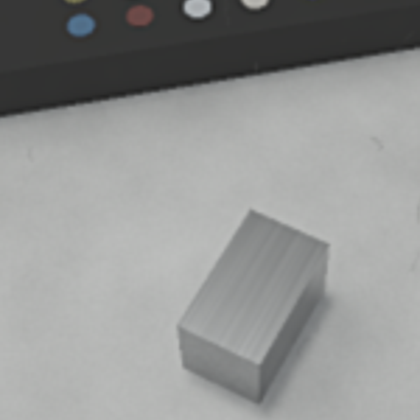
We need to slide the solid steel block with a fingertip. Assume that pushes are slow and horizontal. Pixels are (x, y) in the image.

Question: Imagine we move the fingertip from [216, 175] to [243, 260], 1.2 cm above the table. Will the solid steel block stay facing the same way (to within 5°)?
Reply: No.
